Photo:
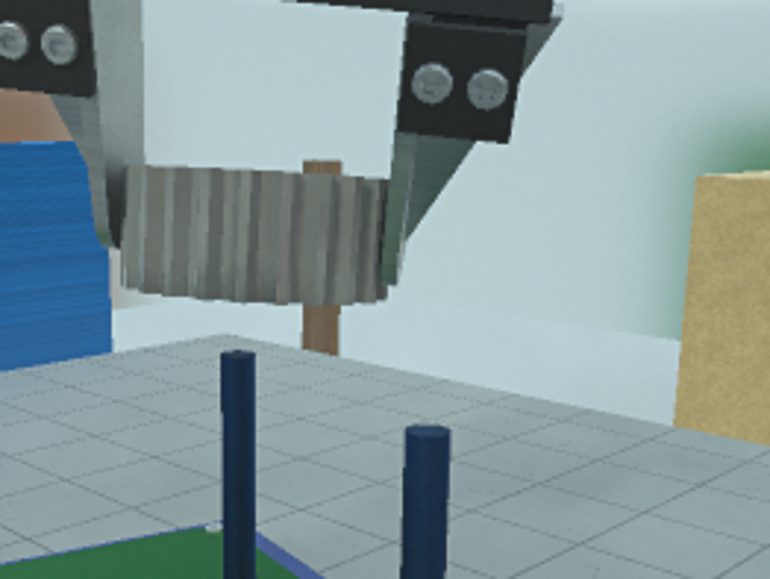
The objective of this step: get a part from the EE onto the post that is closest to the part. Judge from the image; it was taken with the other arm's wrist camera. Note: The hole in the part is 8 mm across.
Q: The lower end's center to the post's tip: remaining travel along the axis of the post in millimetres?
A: 13 mm
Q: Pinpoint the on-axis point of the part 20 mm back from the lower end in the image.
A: (259, 180)
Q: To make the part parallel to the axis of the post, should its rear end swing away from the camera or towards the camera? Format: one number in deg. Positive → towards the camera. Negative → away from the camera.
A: 4
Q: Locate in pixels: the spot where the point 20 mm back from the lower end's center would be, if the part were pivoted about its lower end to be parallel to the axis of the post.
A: (253, 180)
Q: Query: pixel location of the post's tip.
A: (237, 353)
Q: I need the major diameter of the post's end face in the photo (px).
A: 35 px
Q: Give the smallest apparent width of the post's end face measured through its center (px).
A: 7 px
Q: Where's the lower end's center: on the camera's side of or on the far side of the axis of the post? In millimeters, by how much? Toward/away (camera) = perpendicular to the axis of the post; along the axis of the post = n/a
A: Unclear from this view: somewhere between 11 mm to the camera's side and 1 mm to the far side. A closer look or another angle would help.
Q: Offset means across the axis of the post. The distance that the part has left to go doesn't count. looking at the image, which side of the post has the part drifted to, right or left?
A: right
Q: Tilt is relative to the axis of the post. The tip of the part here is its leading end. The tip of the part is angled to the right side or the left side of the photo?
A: It is angled to the left side.
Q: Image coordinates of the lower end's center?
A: (254, 291)
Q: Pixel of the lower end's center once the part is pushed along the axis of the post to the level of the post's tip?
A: (254, 357)
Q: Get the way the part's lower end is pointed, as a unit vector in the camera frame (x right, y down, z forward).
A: [-0.05, 0.98, 0.17]
